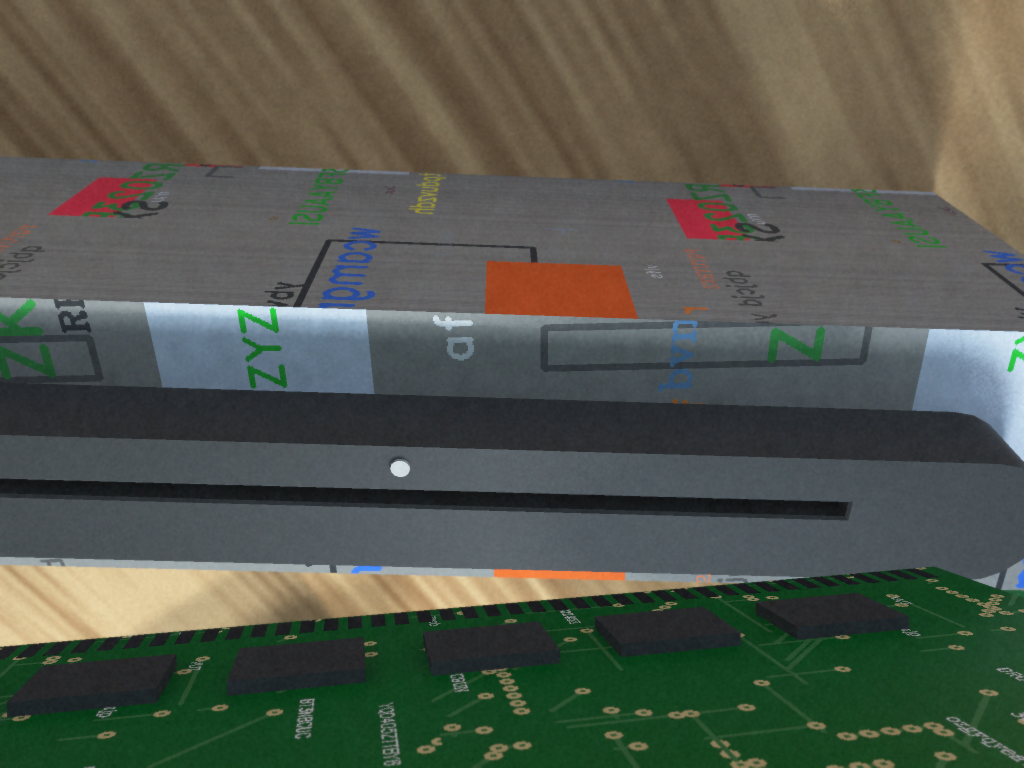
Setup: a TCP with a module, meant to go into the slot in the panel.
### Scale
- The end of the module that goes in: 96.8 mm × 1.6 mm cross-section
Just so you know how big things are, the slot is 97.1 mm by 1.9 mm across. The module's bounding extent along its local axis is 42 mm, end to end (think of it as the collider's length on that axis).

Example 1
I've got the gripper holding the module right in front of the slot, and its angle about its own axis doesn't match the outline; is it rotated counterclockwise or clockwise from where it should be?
It's rotated 2° counterclockwise from where it should be.
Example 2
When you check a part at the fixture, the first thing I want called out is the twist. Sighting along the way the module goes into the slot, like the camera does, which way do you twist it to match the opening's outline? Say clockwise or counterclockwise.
clockwise
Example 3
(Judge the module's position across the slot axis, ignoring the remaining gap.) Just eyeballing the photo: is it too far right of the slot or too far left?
It's too far right.
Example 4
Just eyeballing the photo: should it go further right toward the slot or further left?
It should go further left.
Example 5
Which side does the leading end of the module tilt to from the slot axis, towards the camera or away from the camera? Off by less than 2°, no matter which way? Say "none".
Away
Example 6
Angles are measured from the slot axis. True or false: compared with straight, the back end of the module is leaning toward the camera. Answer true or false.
true
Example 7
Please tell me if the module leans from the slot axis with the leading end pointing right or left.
Left
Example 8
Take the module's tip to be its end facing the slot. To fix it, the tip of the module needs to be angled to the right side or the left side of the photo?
It needs to be angled to the right side.
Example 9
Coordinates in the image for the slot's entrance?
(401, 498)
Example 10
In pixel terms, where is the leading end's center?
(449, 616)
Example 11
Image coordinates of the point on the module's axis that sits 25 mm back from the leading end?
(491, 723)
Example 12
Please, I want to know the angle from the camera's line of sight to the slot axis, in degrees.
36°
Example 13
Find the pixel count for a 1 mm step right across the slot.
9.4
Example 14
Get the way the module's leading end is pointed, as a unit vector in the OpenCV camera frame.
[-0.17, -0.03, 0.98]
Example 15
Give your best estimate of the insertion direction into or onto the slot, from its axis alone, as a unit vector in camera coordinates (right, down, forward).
[-0.01, -0.47, 0.88]
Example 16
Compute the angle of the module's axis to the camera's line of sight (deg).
17°
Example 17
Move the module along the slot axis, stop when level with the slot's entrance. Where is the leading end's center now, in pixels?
(457, 500)
